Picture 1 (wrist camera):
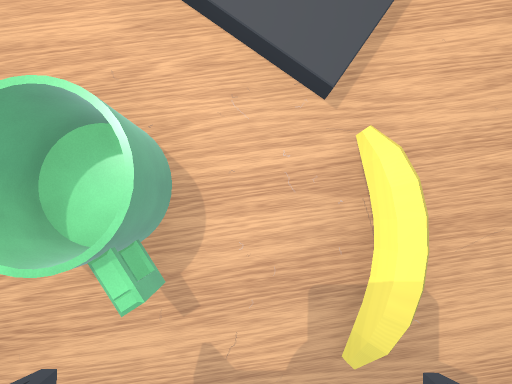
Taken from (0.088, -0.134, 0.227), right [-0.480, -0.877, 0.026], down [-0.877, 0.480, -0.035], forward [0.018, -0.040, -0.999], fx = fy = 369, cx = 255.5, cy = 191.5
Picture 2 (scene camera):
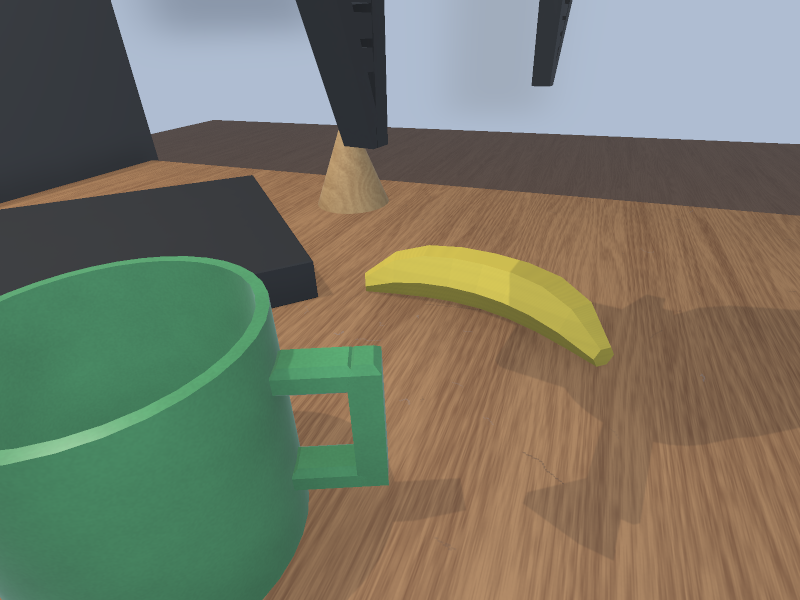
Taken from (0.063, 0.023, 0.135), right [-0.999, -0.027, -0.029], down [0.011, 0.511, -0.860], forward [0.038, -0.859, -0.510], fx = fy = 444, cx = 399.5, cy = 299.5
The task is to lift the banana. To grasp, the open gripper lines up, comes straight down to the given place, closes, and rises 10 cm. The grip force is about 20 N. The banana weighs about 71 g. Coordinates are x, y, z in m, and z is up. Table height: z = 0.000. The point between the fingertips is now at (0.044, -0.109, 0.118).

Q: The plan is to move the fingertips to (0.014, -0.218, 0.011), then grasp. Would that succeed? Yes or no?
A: Yes

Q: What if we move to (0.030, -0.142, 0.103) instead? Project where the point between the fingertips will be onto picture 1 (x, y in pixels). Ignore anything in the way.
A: (349, 346)

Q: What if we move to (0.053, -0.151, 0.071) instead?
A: (321, 259)

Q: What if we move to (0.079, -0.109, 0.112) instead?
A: (188, 272)

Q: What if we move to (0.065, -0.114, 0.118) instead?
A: (224, 308)

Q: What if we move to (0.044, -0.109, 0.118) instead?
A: (241, 381)
